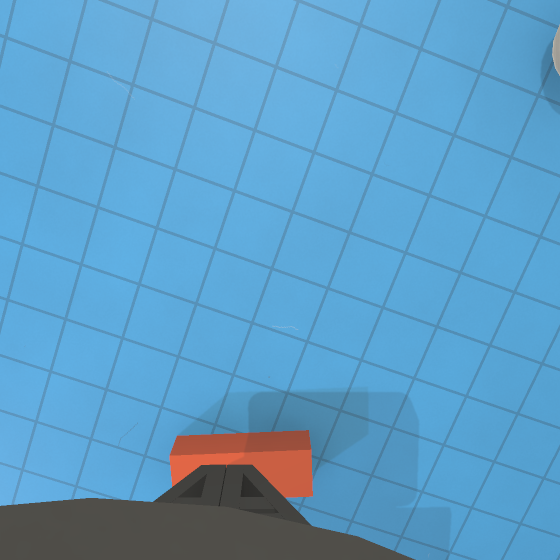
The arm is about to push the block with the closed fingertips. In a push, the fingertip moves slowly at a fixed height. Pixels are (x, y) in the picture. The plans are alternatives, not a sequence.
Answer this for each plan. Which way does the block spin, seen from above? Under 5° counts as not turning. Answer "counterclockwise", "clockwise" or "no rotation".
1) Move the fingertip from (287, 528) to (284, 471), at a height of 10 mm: counterclockwise
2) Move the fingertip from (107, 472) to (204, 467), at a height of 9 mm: no rotation
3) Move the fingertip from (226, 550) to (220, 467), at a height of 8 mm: clockwise
